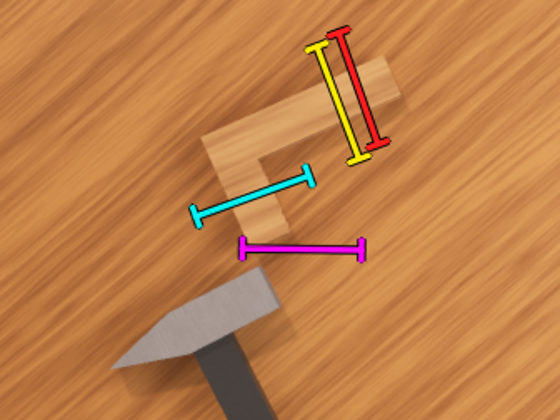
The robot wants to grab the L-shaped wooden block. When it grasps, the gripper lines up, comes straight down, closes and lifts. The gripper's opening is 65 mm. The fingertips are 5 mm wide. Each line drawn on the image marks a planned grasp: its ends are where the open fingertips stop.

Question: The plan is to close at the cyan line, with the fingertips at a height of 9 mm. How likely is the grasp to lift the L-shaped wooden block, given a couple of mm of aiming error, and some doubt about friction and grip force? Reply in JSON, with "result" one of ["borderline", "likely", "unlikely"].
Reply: {"result": "likely"}
